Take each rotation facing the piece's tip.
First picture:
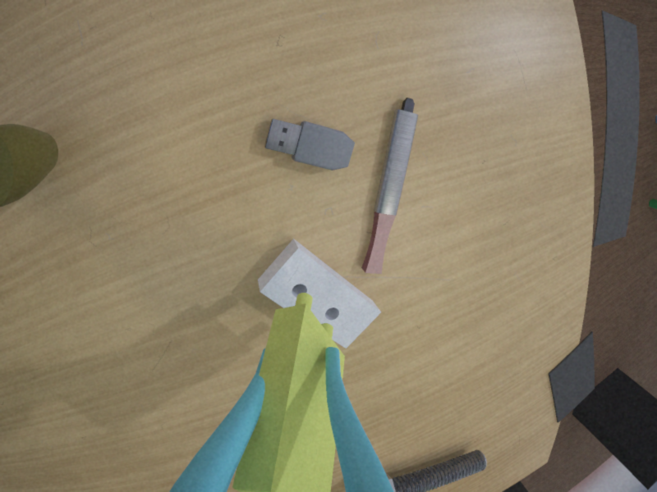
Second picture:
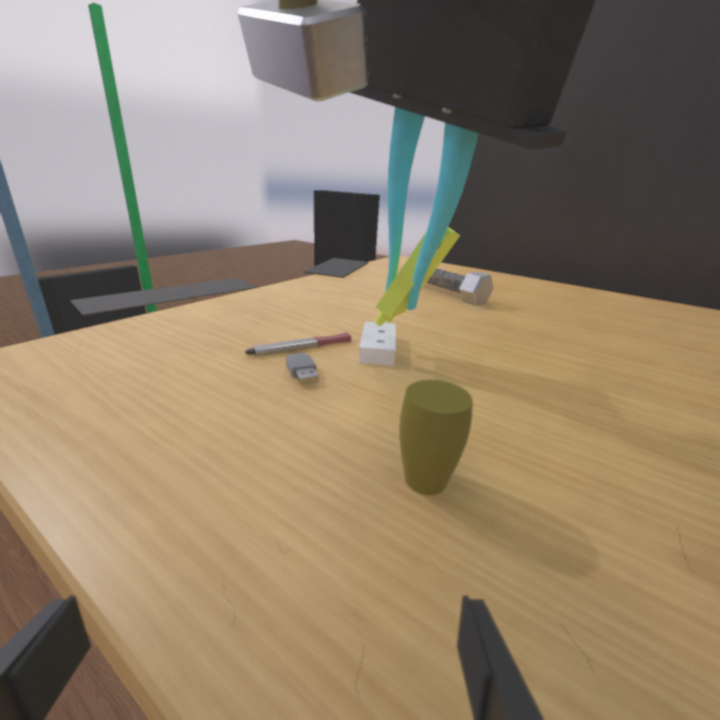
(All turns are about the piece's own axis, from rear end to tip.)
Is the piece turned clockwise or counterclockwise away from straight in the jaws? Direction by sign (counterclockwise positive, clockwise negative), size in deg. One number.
-23

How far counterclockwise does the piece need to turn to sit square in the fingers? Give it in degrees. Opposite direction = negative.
23
